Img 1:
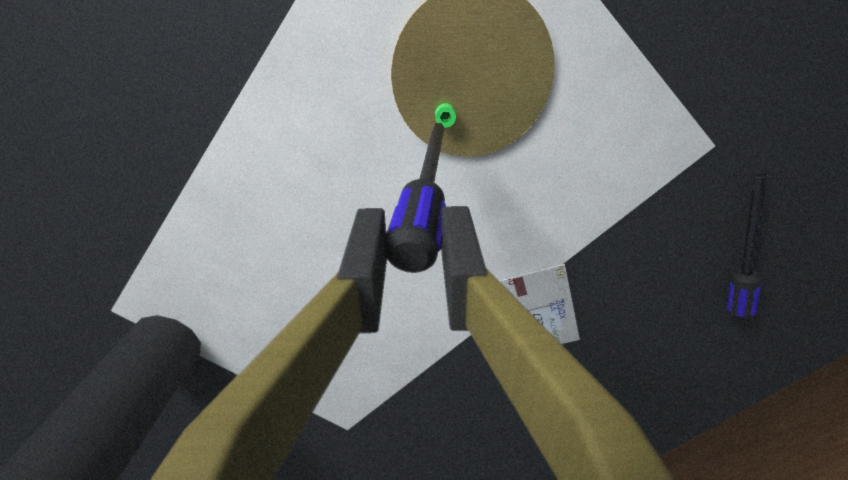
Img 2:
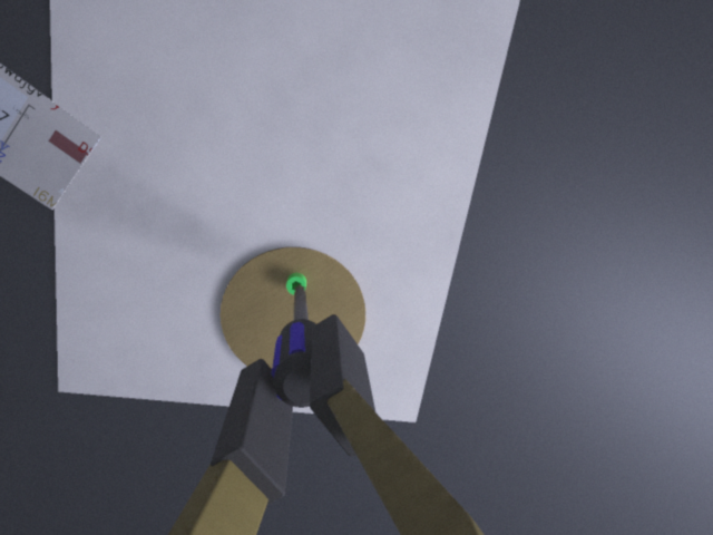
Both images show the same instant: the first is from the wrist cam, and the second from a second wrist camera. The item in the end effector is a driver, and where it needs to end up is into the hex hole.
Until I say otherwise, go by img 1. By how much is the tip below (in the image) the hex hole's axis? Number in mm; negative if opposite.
1.6
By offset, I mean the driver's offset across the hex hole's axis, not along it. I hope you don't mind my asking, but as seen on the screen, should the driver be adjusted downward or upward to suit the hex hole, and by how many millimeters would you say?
Upward, 1.6 mm
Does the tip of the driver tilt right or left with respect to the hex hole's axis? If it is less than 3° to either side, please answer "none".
right
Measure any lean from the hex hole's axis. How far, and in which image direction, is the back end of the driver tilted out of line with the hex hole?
5° to the left
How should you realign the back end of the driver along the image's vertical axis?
Tilt it up
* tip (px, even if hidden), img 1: (438, 127)
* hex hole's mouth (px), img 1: (445, 117)
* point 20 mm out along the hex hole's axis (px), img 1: (446, 125)
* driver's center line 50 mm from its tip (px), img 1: (430, 163)
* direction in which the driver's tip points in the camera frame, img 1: [0.11, -0.57, 0.82]
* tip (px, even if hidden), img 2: (299, 289)
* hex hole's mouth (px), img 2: (296, 286)
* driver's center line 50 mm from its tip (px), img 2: (300, 314)
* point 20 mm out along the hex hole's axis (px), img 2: (295, 297)
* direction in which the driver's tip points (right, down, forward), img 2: [-0.14, -0.18, 0.97]
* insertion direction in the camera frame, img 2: [-0.10, -0.28, 0.95]
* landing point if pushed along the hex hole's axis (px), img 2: (300, 280)
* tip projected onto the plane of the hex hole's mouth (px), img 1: (438, 119)
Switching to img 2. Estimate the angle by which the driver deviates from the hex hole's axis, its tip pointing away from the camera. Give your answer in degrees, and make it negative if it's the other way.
6
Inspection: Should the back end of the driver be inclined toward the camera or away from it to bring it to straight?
The back end should be inclined 6° away from the camera.
